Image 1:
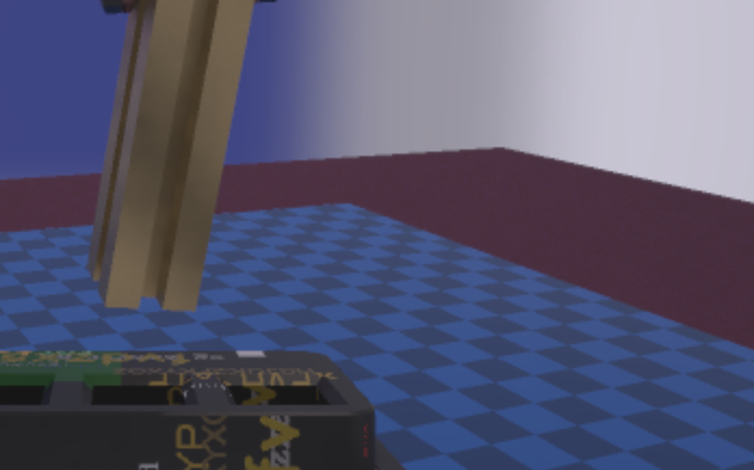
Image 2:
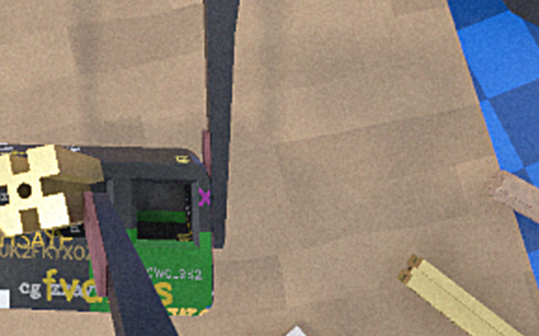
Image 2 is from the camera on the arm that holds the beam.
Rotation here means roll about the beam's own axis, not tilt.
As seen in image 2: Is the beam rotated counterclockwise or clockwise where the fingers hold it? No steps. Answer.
Counterclockwise
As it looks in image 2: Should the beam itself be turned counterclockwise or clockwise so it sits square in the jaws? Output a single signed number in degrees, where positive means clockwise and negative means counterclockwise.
11
